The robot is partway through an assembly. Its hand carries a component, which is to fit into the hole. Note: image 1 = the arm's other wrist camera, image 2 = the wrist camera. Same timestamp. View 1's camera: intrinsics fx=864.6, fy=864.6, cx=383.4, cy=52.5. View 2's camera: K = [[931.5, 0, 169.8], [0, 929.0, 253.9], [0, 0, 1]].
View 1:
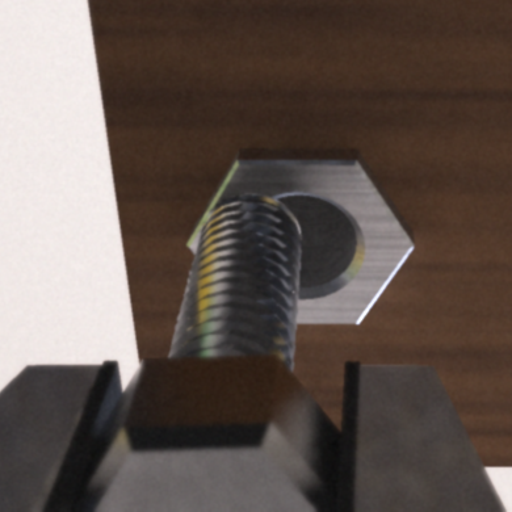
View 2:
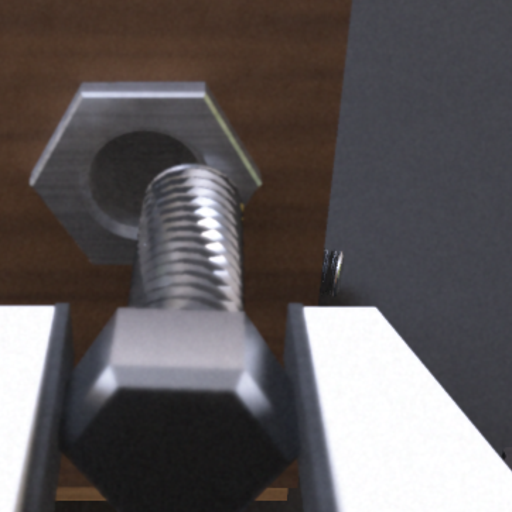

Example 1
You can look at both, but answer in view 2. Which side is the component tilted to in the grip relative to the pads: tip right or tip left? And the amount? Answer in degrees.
2.7° right

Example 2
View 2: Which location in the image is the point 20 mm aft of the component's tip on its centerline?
(185, 313)

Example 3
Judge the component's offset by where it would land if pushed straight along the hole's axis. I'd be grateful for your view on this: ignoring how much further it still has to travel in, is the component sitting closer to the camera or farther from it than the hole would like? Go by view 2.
farther

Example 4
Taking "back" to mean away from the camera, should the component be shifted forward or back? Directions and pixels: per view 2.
forward

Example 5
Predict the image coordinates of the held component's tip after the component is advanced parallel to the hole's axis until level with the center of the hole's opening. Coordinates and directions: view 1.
(252, 231)

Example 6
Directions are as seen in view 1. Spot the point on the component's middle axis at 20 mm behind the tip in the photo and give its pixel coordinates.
(232, 354)

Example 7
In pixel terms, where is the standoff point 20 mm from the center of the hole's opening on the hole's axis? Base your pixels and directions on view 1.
(282, 371)

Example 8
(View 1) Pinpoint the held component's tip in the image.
(252, 233)

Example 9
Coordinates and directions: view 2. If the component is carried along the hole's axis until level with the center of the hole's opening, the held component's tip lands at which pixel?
(192, 202)

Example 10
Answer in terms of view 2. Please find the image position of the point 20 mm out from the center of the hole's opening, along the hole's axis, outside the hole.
(139, 291)

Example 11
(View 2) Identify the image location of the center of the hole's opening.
(145, 186)

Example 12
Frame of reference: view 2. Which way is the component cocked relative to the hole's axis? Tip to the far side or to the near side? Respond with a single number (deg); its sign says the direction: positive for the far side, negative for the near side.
-0.8

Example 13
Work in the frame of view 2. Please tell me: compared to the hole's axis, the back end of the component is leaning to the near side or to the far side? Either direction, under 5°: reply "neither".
neither

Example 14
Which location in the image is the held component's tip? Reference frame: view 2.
(192, 204)

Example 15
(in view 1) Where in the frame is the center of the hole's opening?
(300, 247)

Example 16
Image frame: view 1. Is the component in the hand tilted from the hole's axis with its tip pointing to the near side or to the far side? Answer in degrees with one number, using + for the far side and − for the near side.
1.3
